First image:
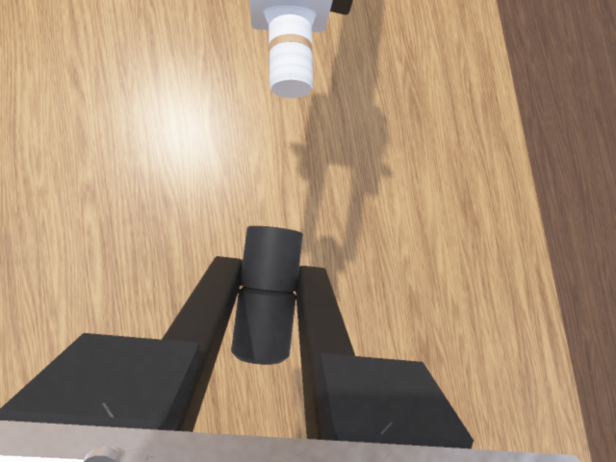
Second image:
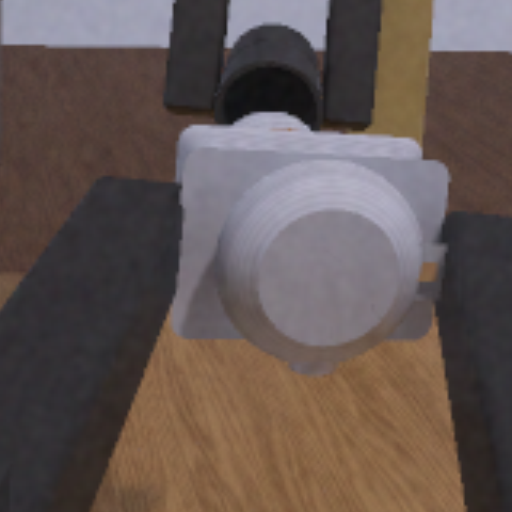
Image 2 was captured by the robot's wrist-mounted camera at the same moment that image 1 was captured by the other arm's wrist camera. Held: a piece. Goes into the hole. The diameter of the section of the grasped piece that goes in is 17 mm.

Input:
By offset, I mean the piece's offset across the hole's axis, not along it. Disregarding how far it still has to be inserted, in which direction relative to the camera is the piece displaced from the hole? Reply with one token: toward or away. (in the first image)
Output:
toward

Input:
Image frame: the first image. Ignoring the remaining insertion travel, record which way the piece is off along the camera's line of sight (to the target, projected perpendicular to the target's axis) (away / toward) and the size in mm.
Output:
Toward, 5.1 mm

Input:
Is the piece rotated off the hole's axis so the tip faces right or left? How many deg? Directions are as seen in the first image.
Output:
Right, 8 degrees

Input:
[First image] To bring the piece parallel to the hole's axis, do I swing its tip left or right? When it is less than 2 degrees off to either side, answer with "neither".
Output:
Left

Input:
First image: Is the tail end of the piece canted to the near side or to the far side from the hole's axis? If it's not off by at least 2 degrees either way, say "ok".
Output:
Near side

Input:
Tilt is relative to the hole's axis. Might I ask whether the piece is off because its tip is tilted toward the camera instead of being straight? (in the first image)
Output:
No
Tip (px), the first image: [291, 89]
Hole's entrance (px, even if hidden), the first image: [275, 230]
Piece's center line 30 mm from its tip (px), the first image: [290, 15]
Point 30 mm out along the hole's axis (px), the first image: [284, 156]
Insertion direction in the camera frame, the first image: [-0.11, 0.99, -0.11]
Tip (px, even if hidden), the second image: [267, 164]
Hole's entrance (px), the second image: [269, 112]
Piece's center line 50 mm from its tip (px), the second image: [321, 263]
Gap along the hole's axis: 55.9 mm
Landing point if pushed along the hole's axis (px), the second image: [273, 88]
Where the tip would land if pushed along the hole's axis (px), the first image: [274, 228]
